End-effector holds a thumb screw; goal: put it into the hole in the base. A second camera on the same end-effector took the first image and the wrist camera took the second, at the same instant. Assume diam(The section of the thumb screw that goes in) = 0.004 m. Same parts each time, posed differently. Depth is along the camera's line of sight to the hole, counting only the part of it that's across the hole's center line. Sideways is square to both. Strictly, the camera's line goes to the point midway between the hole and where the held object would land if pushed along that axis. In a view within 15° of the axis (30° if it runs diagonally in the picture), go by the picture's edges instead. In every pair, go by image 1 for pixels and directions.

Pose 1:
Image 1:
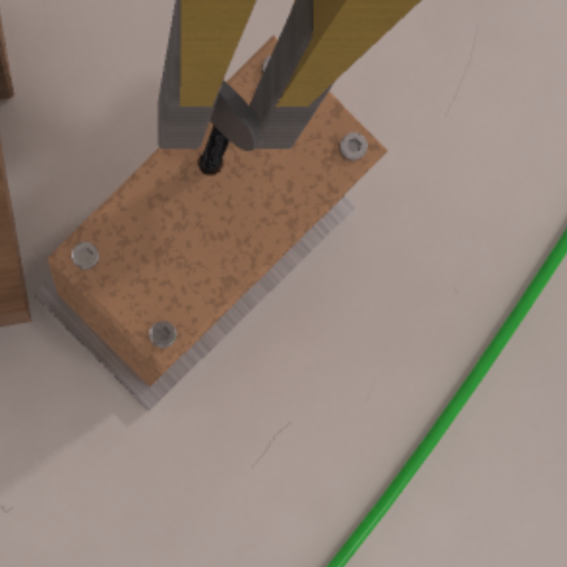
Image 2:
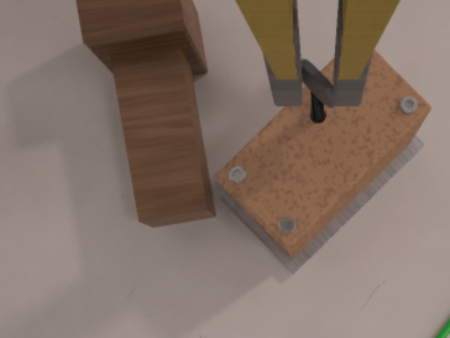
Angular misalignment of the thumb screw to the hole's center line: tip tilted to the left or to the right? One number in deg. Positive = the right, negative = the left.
0
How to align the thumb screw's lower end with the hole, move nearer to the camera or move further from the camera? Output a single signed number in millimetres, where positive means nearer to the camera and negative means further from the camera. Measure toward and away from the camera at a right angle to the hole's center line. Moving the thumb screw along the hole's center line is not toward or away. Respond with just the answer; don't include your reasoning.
0.0

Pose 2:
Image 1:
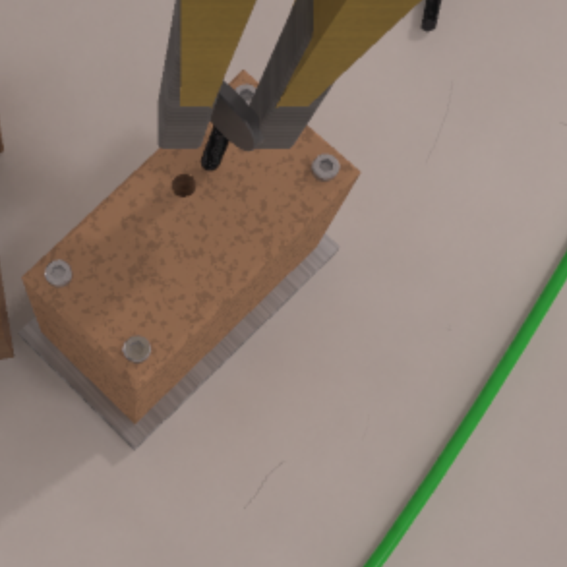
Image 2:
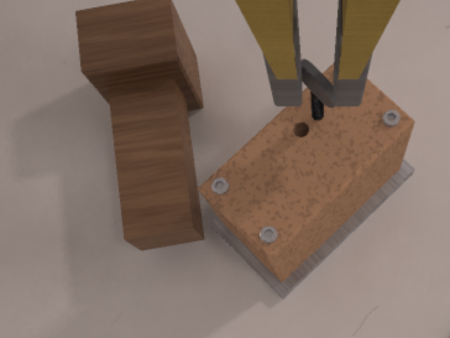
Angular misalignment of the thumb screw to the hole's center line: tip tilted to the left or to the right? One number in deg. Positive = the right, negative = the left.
-4
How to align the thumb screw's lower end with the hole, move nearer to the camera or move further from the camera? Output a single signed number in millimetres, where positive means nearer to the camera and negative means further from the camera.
4.6

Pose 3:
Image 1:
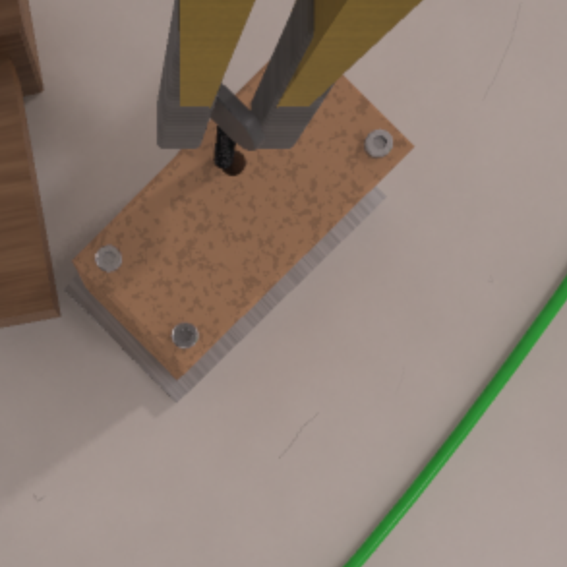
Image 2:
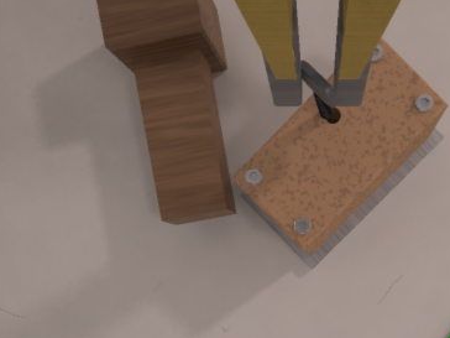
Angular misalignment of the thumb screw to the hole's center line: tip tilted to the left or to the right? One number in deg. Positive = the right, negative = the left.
3
